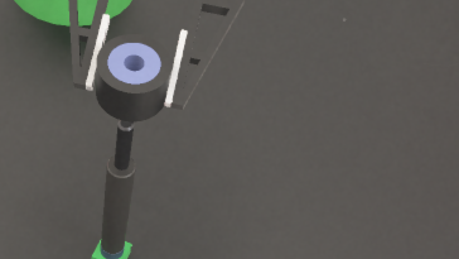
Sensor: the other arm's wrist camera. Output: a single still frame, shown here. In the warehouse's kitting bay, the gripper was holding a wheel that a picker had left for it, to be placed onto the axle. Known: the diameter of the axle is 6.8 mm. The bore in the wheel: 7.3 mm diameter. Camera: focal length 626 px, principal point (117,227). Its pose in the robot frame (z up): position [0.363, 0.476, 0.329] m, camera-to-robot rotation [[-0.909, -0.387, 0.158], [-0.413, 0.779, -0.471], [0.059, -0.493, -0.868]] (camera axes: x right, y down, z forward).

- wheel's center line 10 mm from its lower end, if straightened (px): (133,74)

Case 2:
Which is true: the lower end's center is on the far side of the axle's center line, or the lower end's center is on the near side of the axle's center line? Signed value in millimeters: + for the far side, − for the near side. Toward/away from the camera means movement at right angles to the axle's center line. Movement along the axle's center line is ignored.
-9

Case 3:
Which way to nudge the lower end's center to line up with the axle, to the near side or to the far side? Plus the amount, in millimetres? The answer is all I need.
far side, 9 mm
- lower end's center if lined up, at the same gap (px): (131,75)
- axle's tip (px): (126,123)

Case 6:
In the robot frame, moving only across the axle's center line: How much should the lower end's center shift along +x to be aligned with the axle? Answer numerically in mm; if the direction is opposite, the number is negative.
4
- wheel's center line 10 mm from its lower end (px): (133,76)
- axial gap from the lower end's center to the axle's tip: 28 mm
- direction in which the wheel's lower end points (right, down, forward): [-0.04, 0.45, 0.89]

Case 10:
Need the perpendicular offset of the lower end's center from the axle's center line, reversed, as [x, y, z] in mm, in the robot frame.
[3.5, -8.1, 0.0]
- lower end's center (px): (131,93)

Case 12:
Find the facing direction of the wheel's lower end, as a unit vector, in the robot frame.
[0.00, -0.05, -1.00]

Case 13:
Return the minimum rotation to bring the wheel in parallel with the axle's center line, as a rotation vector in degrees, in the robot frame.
[3, 0, 0]
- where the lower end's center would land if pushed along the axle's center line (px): (126,140)
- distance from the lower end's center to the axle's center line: 9 mm
